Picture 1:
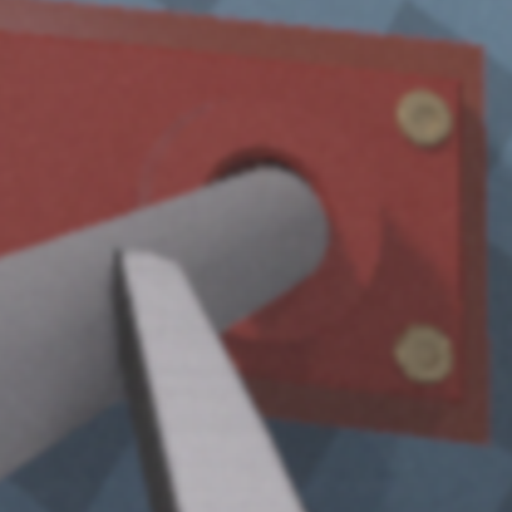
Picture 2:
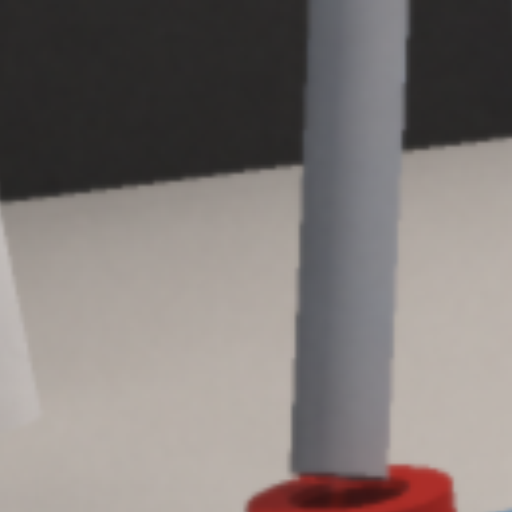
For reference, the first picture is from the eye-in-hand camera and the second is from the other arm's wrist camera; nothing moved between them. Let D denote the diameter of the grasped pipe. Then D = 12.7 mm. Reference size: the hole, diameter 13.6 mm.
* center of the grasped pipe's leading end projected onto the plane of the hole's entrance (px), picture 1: (270, 225)
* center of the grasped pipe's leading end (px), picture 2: (338, 476)
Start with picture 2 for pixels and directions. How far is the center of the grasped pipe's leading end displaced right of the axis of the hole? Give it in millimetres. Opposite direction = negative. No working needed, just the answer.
-1.1
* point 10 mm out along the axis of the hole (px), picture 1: (277, 220)
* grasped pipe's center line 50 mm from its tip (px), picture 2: (355, 93)
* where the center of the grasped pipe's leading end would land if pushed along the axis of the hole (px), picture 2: (341, 493)
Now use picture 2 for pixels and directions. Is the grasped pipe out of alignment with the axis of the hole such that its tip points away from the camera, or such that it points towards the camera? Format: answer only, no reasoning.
towards
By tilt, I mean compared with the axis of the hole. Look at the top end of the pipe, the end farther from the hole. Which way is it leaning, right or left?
Right
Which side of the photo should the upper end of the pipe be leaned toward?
The left.
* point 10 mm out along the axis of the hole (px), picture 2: (338, 418)
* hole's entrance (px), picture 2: (349, 493)
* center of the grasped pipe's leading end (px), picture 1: (273, 226)
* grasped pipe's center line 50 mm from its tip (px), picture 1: (163, 280)
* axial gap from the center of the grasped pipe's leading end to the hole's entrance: 2.3 mm
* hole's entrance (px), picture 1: (265, 216)
